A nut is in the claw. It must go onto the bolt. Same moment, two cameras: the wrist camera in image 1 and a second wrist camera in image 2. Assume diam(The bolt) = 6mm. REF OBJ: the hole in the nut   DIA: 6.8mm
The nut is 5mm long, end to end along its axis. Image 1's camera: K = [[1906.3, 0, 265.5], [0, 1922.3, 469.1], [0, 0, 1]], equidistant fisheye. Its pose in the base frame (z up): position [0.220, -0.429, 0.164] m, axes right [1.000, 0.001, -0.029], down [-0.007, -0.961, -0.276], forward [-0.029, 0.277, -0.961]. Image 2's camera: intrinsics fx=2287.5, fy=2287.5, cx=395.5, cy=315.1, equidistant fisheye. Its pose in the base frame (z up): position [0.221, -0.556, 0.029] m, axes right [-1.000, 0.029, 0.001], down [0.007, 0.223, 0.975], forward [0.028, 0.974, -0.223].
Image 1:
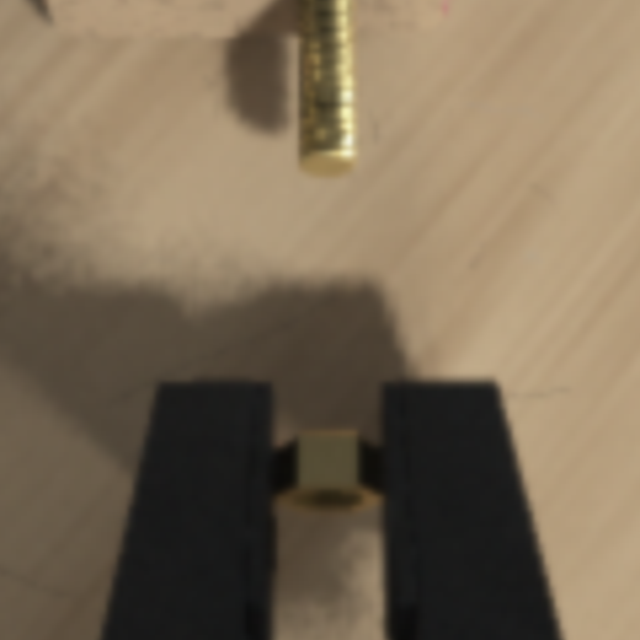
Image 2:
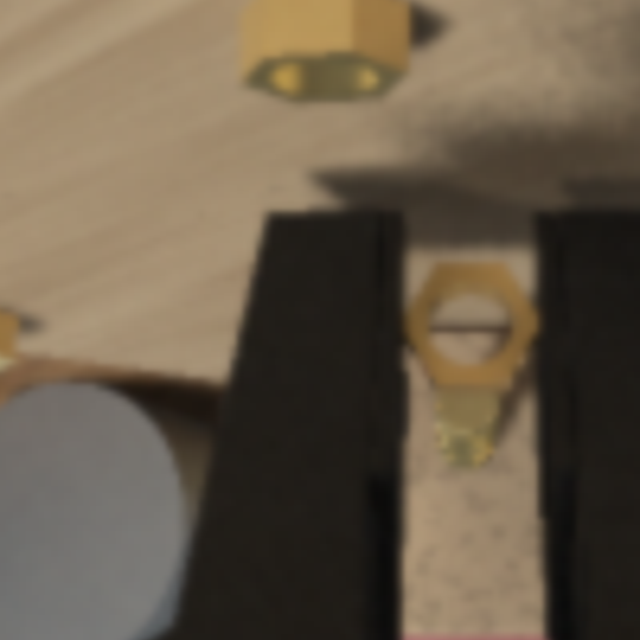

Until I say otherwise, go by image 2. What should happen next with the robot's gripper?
It's lined up and straight, so push it straight on.
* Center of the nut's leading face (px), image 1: [328, 447]
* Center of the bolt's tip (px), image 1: [327, 166]
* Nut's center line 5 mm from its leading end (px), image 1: [328, 498]
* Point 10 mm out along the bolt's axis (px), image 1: [328, 258]
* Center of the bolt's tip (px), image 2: [467, 403]
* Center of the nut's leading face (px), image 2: [470, 336]
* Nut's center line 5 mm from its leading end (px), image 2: [470, 322]
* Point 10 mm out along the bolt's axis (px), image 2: [467, 382]
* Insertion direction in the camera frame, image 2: [0.03, 0.22, 0.97]
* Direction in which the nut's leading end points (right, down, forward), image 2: [0.03, 0.22, 0.97]
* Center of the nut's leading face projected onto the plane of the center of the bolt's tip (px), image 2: [469, 403]
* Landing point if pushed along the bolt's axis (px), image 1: [325, 166]
